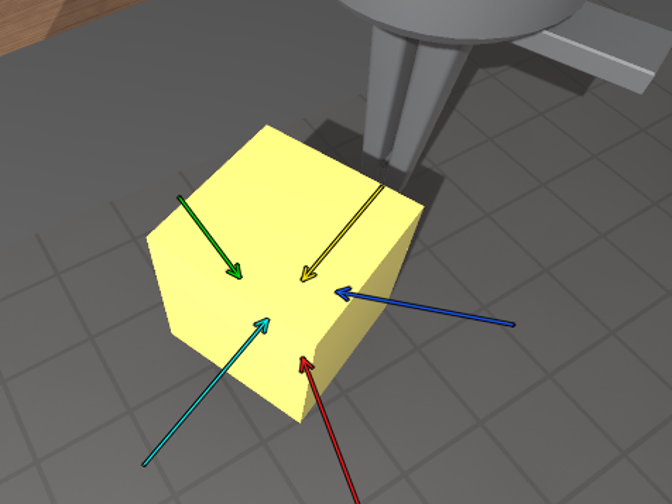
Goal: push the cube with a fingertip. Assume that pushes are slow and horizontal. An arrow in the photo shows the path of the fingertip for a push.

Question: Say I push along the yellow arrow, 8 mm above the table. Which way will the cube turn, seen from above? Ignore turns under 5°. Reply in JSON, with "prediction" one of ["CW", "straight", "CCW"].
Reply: {"prediction": "straight"}
